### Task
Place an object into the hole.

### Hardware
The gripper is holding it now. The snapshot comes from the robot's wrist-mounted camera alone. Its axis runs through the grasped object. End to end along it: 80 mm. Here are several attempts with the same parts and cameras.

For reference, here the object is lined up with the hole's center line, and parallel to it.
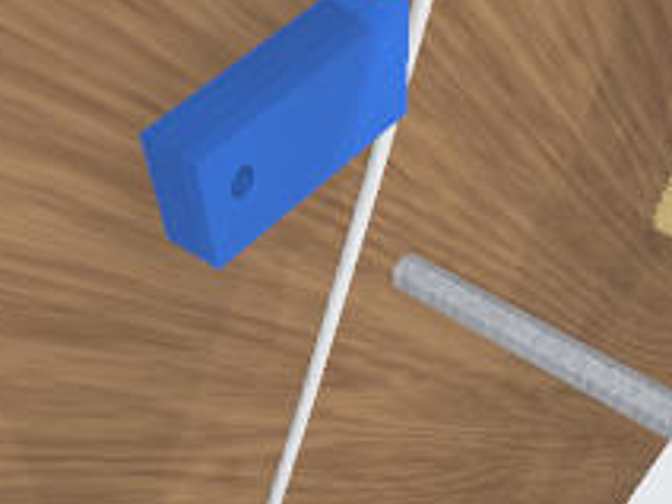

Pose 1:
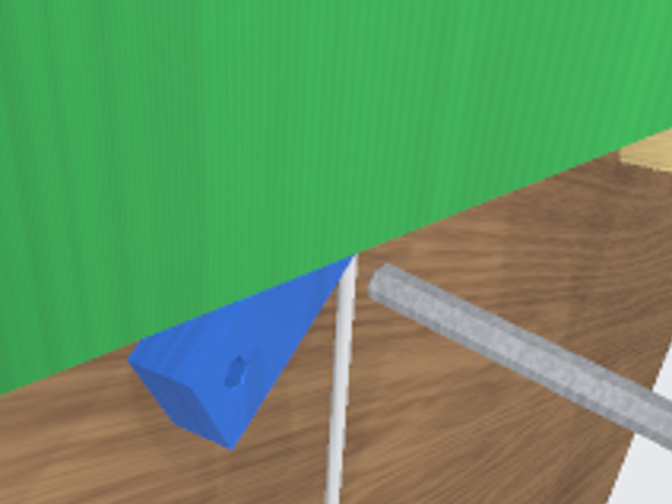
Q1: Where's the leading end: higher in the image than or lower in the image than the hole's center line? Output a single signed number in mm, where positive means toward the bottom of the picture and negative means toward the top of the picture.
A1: -19
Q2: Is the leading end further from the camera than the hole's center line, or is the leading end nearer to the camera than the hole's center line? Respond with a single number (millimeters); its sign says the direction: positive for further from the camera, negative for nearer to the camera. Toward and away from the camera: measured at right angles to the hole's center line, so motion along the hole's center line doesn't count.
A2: -11
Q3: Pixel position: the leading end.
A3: (376,279)
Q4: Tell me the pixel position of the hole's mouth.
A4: (237,373)
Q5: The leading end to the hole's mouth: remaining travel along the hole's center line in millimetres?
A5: 21 mm

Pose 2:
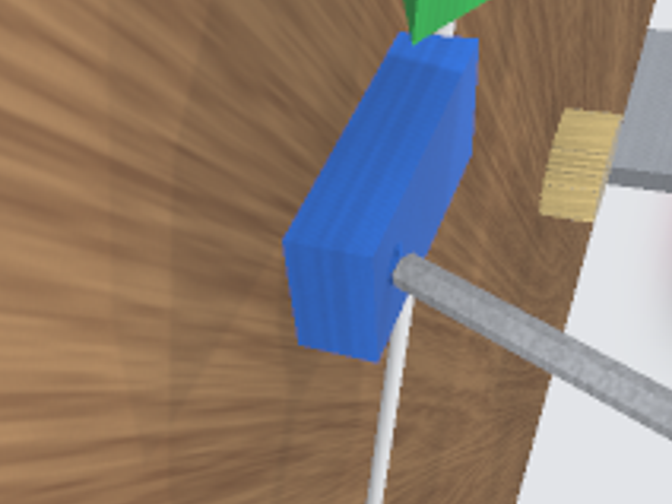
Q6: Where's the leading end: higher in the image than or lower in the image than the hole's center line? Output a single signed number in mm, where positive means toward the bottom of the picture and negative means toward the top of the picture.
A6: 0
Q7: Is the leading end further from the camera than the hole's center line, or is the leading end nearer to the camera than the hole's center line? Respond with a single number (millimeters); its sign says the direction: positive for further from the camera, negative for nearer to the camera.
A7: -1
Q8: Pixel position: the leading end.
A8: (401,268)
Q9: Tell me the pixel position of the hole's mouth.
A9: (395,263)
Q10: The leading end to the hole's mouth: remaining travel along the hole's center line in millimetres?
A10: 1 mm

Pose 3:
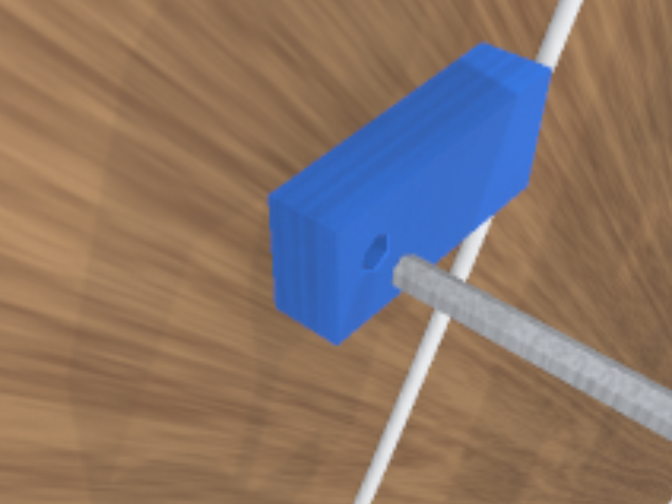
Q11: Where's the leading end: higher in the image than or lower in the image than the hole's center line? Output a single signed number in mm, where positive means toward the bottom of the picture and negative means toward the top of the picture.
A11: 0
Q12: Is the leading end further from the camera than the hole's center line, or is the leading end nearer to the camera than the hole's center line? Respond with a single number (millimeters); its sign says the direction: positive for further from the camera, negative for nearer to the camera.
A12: 0
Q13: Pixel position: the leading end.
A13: (401,268)
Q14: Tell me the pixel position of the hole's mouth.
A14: (377,253)
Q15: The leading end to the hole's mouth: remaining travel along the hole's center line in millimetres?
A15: 4 mm

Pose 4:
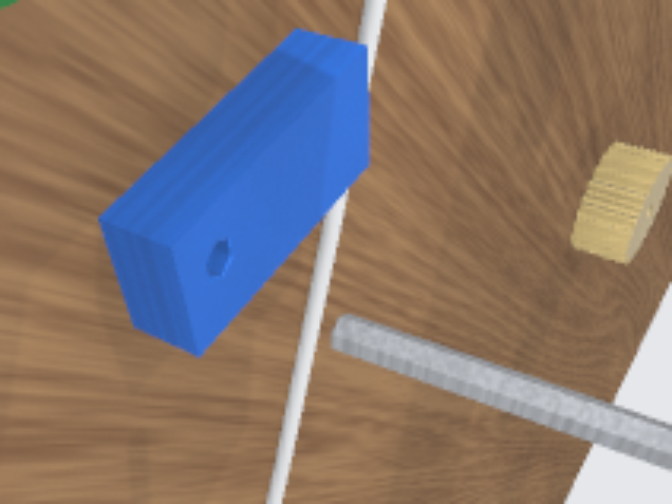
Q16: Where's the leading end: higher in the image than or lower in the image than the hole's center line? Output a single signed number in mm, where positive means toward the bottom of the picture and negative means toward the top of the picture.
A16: +3
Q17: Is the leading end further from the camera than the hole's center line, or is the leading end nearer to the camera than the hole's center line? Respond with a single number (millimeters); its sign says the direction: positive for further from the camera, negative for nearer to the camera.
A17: 0
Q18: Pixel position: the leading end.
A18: (337,329)
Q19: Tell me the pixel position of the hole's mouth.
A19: (220,259)
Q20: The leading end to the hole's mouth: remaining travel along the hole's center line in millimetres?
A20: 20 mm
